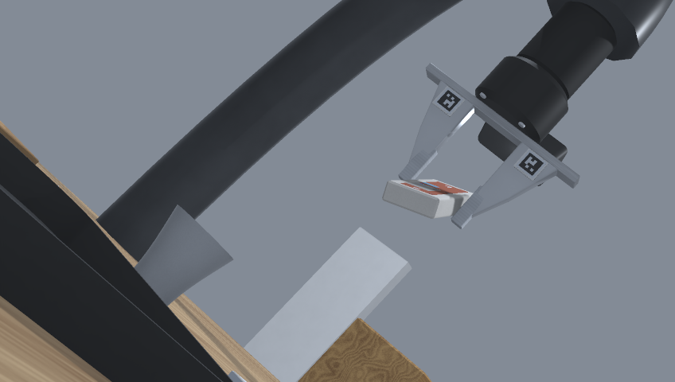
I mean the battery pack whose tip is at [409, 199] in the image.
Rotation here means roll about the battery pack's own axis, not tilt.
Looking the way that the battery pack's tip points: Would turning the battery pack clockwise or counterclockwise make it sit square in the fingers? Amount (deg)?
Counterclockwise, 19 degrees
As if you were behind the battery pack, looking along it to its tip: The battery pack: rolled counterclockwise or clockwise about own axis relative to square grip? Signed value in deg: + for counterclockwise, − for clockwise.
-19
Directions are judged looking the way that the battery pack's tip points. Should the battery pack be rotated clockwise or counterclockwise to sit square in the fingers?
Counterclockwise
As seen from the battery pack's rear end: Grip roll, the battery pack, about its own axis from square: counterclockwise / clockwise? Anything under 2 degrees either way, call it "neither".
Clockwise
